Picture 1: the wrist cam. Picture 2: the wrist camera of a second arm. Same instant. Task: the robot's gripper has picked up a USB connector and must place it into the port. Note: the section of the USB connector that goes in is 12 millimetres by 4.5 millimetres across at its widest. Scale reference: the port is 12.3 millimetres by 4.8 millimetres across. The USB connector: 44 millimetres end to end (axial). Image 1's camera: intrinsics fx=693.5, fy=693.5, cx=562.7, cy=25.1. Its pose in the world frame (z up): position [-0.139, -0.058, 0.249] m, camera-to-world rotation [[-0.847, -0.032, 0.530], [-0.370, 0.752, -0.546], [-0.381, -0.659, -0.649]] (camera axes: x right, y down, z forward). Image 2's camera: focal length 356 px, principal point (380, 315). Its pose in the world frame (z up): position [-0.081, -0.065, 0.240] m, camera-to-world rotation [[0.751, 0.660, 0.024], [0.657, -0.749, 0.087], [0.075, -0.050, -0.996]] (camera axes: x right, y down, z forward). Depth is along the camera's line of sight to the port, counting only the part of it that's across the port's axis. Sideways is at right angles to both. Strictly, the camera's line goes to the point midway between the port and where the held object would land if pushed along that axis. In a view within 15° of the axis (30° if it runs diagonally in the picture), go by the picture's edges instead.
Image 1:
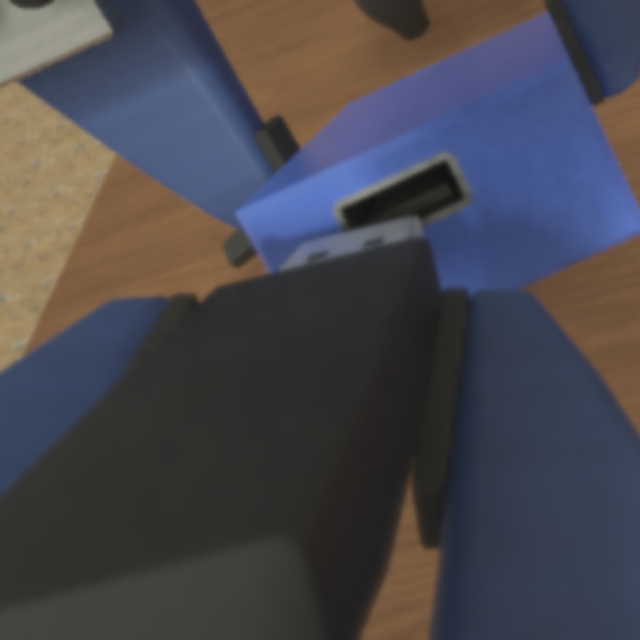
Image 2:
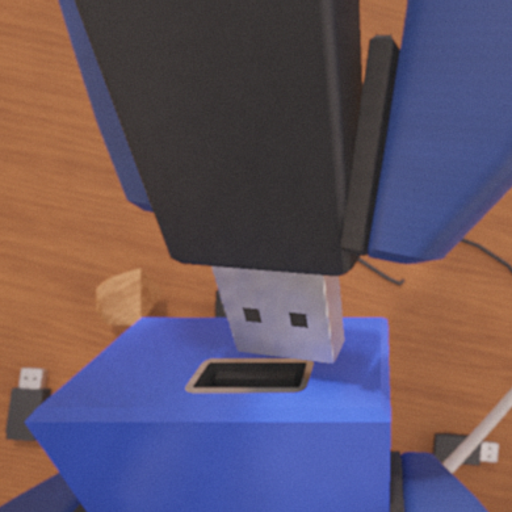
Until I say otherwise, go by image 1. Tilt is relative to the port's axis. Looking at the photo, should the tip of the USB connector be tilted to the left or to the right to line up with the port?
To the left.
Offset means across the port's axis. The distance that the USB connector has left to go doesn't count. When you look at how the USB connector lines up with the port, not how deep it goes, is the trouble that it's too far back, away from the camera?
Yes
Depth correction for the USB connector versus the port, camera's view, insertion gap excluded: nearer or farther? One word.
nearer
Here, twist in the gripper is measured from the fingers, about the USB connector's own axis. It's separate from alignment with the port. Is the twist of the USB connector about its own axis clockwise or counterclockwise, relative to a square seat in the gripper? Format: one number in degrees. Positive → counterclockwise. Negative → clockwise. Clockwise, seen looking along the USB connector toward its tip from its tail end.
13
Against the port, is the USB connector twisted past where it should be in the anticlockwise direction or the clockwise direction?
clockwise
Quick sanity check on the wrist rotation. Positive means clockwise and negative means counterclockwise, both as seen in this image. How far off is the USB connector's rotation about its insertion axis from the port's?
12°
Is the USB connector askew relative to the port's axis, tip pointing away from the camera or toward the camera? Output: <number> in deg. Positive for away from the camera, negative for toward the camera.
3
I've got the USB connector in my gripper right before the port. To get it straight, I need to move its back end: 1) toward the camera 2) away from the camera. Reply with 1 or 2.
2
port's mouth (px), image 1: (403, 203)
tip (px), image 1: (365, 249)
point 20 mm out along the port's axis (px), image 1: (360, 301)
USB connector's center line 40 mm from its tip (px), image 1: (152, 596)
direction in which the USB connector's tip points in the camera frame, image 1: [-0.05, -0.05, 1.00]
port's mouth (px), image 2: (252, 374)
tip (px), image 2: (292, 346)
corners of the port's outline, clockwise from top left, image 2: (209, 362), (307, 362), (300, 388), (191, 388)
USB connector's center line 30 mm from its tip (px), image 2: (228, 26)
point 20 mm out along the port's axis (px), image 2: (212, 202)
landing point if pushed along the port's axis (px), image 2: (294, 364)
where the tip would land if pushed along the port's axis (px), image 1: (371, 238)
